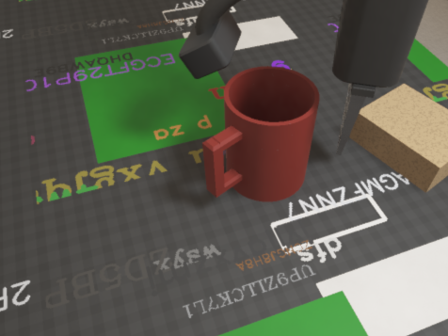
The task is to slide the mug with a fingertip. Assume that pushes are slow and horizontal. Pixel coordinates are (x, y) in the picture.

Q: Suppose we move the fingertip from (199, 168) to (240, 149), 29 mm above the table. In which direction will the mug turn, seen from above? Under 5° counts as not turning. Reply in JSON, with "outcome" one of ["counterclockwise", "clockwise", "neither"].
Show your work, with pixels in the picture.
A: In the picture, it goes mostly right.
The center of mass is at (262, 145). Projected to the push's height, it's at (262, 151).
The push's line passes above the center of mass.
Pushing right, above the center of mass, turns it clockwise.
Answer: {"outcome": "clockwise"}
